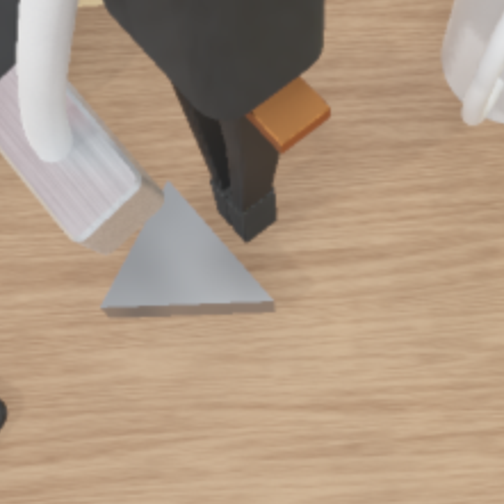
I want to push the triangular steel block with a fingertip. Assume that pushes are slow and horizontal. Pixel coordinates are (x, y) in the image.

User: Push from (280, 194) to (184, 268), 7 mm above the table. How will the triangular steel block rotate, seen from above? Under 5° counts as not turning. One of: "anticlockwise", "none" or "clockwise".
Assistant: none
